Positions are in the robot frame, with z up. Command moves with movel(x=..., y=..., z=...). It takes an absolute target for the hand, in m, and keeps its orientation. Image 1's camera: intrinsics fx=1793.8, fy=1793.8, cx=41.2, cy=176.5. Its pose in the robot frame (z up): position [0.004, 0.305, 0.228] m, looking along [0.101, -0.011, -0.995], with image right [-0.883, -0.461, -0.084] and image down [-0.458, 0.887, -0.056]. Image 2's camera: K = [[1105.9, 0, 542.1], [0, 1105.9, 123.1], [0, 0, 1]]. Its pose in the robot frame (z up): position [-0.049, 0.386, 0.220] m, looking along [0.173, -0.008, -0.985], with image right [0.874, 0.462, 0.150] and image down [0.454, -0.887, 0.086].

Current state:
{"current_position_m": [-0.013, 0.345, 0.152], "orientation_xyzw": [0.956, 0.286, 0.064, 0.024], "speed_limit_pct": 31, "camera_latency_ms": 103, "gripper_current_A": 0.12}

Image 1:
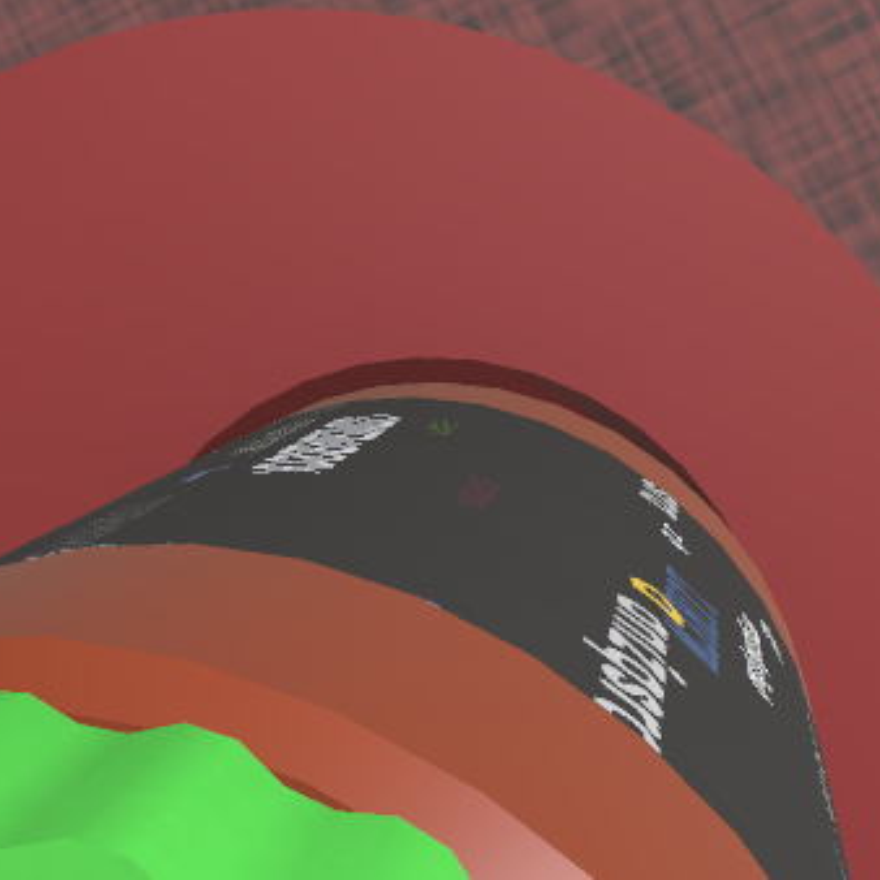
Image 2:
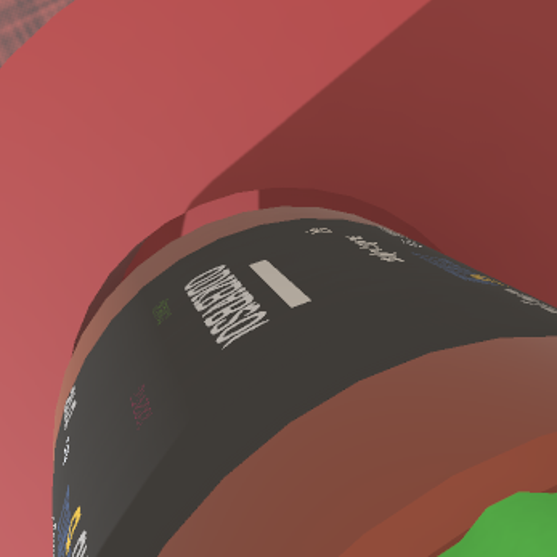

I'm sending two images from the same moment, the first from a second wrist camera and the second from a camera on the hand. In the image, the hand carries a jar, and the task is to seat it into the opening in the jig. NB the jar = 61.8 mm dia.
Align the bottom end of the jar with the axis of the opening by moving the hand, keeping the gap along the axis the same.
movel(x=-0.013, y=0.345, z=0.152)
